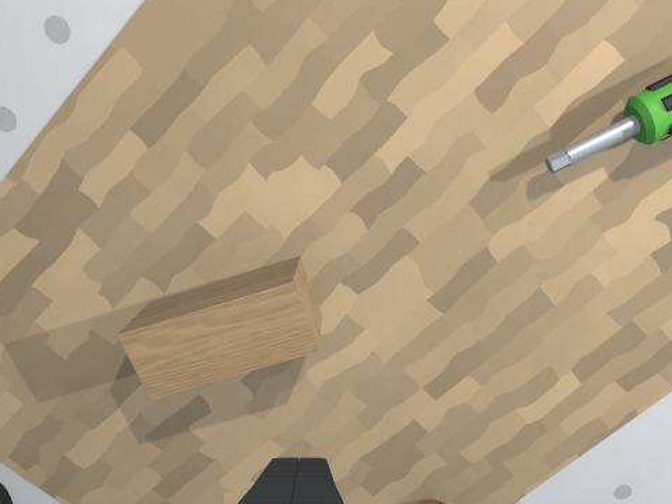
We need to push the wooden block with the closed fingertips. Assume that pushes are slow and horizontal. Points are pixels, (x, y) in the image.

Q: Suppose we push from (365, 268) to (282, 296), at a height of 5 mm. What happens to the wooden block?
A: It slides along with almost no turn.
